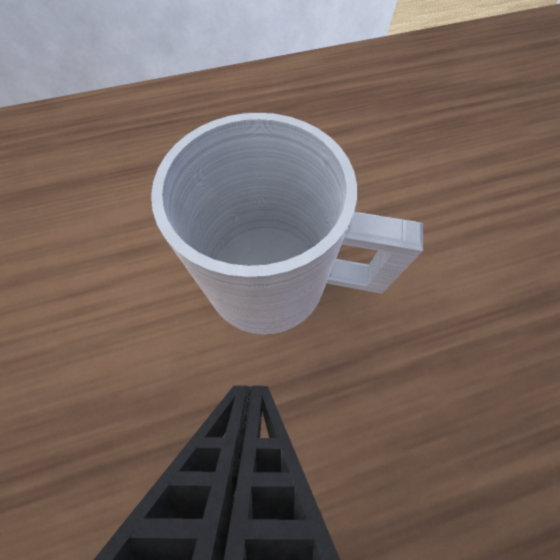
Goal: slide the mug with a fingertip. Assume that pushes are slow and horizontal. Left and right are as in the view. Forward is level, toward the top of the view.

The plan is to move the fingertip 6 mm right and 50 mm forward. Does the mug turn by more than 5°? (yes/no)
no
